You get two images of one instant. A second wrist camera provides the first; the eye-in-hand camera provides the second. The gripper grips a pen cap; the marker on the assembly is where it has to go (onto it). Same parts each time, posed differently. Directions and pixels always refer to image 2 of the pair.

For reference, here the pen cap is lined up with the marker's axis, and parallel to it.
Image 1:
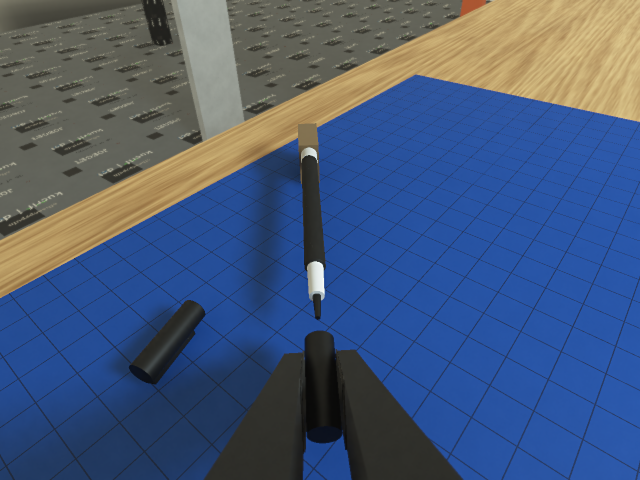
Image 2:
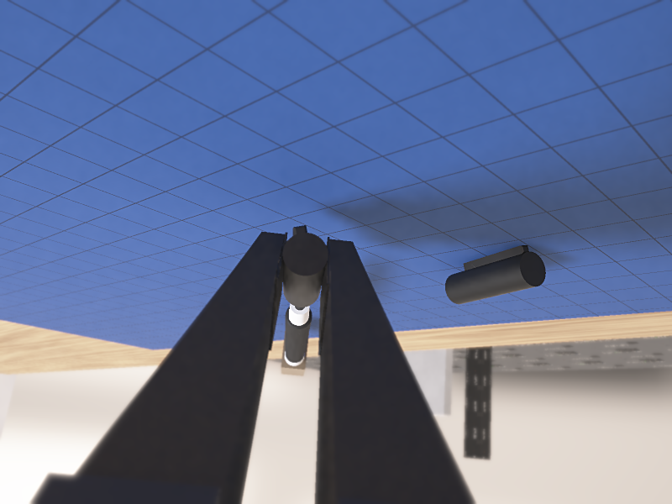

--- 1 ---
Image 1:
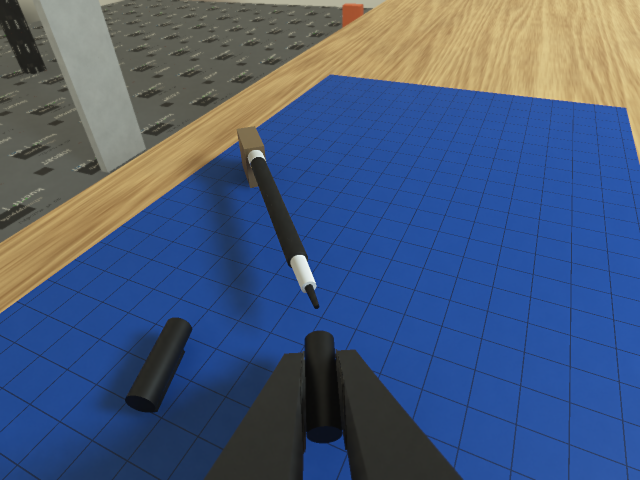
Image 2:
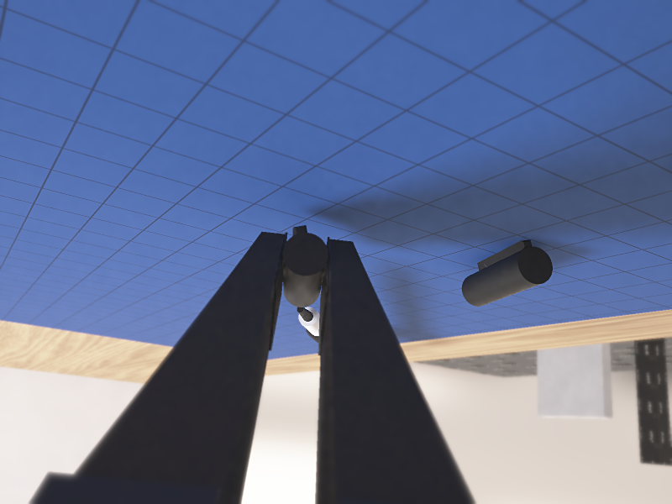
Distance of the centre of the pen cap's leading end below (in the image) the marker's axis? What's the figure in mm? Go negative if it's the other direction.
-3.0
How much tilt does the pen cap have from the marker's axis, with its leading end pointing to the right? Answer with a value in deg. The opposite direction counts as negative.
-15

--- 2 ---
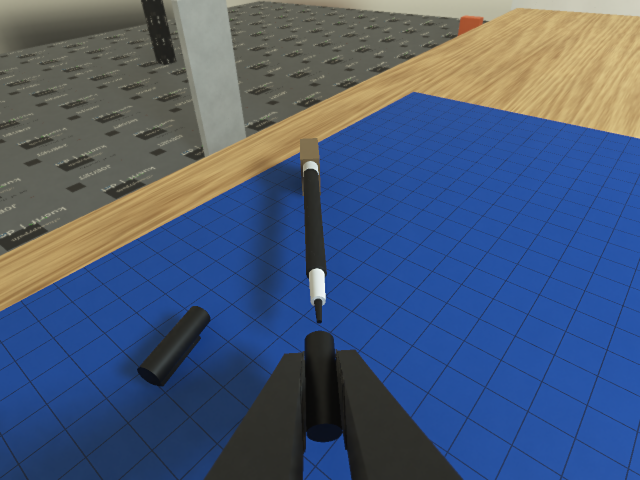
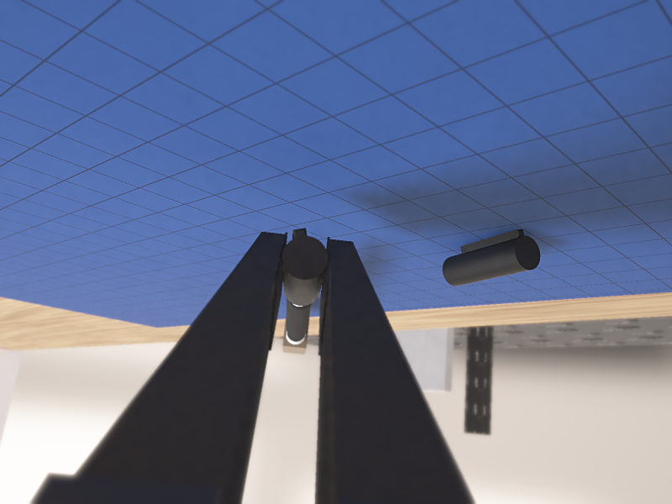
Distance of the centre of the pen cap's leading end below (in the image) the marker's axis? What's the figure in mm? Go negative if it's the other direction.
5.4
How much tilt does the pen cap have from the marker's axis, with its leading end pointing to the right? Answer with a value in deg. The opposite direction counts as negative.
0

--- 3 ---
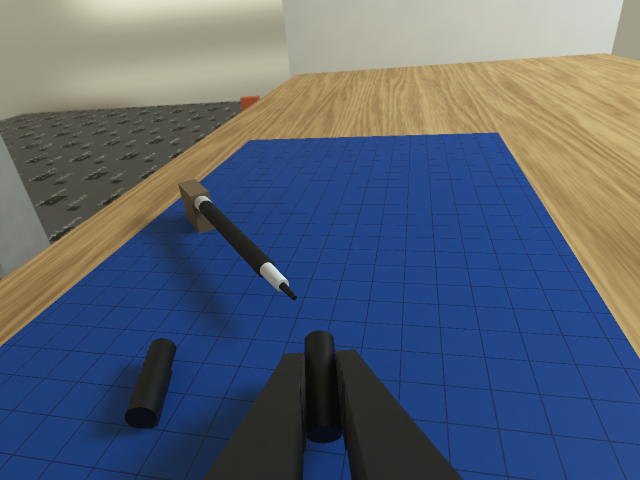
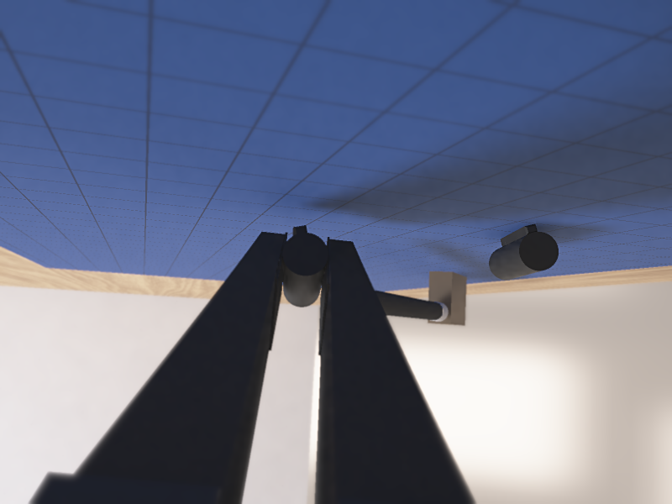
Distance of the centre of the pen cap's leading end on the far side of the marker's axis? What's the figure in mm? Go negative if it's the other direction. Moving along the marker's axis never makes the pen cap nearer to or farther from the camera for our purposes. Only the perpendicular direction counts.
-4.5
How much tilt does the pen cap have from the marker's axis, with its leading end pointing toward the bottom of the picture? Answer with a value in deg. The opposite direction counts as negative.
14

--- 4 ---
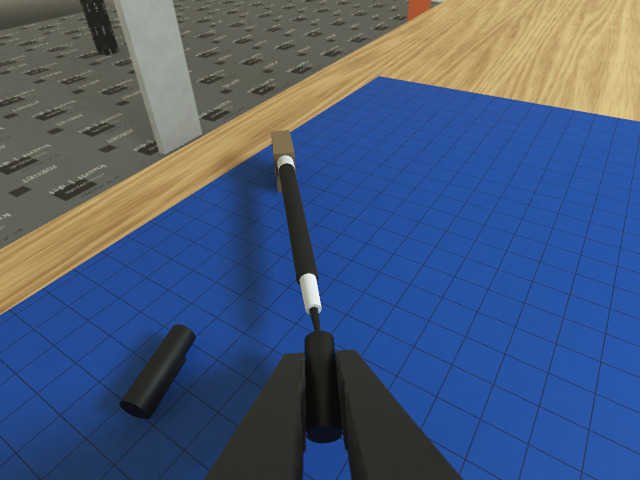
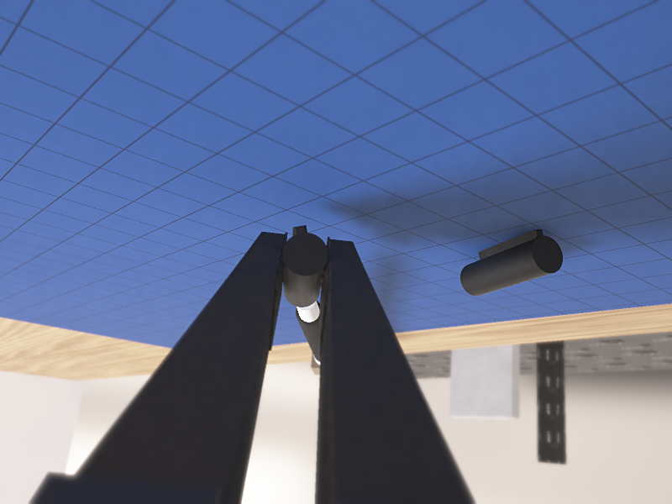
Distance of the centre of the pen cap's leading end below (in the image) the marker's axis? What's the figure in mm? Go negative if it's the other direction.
0.1
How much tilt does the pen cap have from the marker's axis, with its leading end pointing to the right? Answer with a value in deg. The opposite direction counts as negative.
-6

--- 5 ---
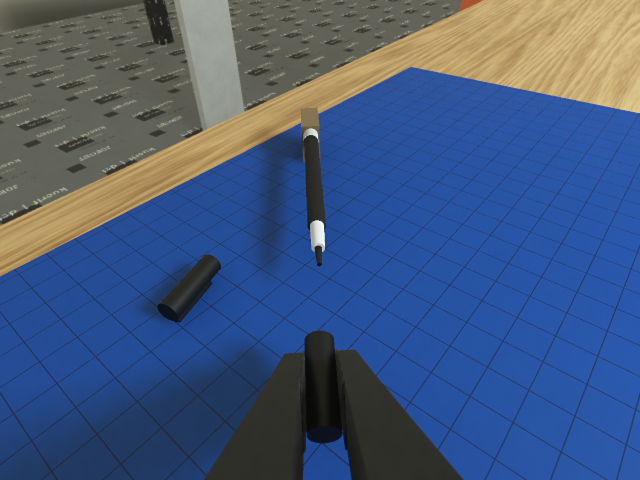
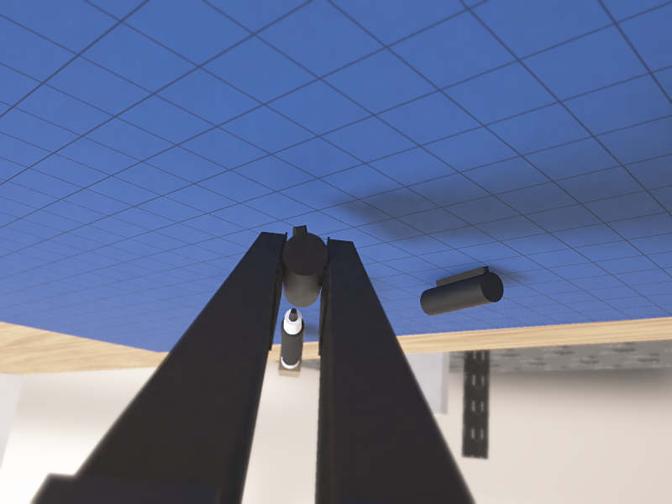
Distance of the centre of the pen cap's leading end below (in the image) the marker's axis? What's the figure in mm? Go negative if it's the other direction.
2.4
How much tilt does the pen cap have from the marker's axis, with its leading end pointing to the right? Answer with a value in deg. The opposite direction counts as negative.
0
